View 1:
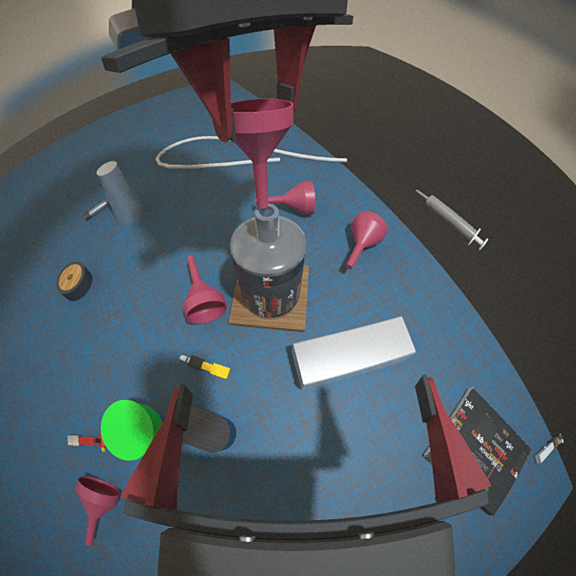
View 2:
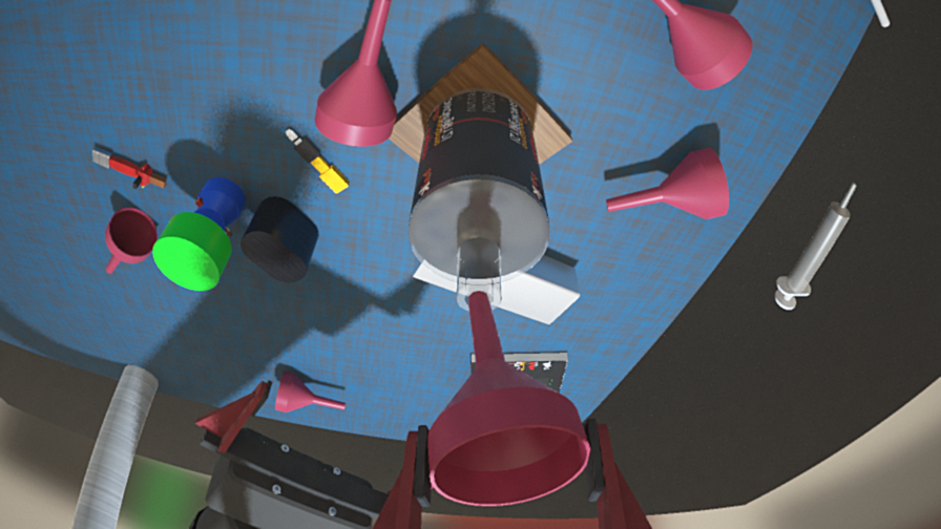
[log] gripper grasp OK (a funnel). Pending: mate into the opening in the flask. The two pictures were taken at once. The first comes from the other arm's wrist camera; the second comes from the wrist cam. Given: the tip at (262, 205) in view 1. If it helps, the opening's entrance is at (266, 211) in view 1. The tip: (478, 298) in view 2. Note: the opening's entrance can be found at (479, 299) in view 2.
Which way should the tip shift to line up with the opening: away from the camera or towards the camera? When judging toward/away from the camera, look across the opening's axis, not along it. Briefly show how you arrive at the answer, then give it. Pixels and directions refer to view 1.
View 1: tip at (262, 205), opening at (266, 211)
View 2: tip at (478, 298), opening at (479, 299)
Let g be the gap along the axis, d the offset away from view 1's camera, and s the offset to the right in view 1
s ≈ -2.4 mm
In view 1 it looks 3.7 mm out along the axis: 0.71 g + 0.71 d + 0.01 s = 3.7
In view 2 it looks -0.2 mm out along the axis: 0.77 g - 0.51 d + 0.39 s = -0.2
Solving: g = 2.7 mm, d = 2.6 mm
So: Towards
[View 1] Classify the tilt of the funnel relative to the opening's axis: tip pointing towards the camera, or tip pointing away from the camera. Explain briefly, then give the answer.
If it were straight, the funnel would be seen about 46° from end-on
It's seen about 59° from end-on
Its tail end leans 59 - 46 = 13° away from the camera, so its tip points towards the camera
So: Towards
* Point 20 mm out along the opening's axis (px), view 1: (265, 186)
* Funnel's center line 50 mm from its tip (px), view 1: (257, 125)
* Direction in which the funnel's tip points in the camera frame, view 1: [0.02, 0.66, 0.75]
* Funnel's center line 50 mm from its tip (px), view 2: (503, 431)
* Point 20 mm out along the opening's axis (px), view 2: (478, 351)
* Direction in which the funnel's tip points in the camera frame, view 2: [-0.11, -0.58, 0.81]
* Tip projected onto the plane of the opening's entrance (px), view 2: (478, 292)
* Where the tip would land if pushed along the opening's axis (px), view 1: (262, 208)
